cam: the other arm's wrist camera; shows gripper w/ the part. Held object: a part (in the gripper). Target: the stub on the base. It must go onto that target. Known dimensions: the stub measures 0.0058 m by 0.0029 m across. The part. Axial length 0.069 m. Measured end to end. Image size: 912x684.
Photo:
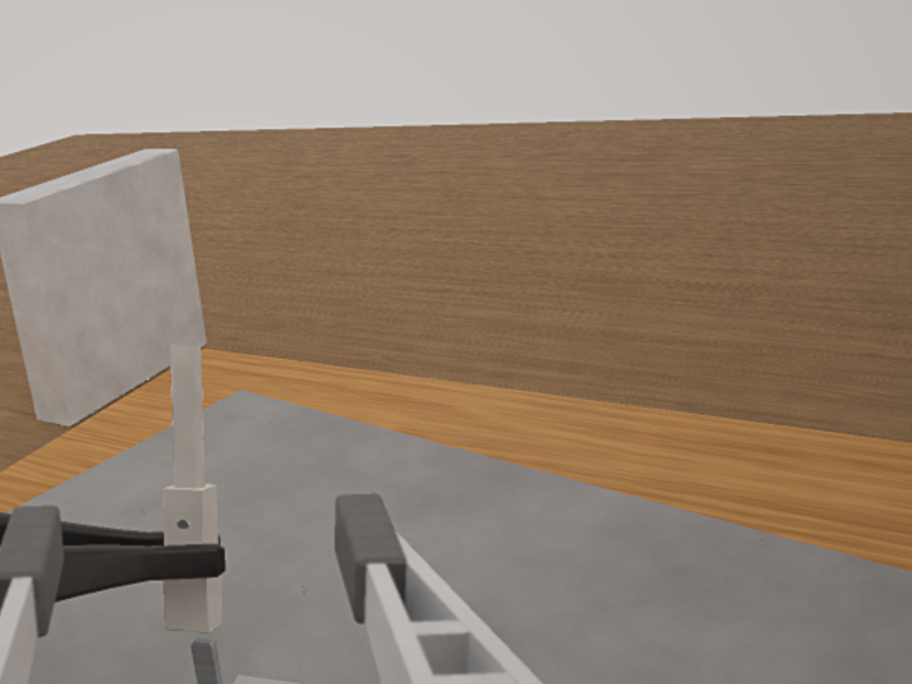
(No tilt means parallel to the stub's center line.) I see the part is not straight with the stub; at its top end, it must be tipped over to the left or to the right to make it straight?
It must be tipped to the left.
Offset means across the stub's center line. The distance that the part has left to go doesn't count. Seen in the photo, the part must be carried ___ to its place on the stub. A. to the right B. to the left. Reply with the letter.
A
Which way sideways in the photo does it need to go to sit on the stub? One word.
right
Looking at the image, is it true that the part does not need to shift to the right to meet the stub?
No
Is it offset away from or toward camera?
Toward
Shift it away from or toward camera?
Away
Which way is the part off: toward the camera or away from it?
Toward the camera, 3.5 mm.
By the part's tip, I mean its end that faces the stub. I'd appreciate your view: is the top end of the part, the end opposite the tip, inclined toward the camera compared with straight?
No
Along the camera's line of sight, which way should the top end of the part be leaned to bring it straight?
Toward the camera
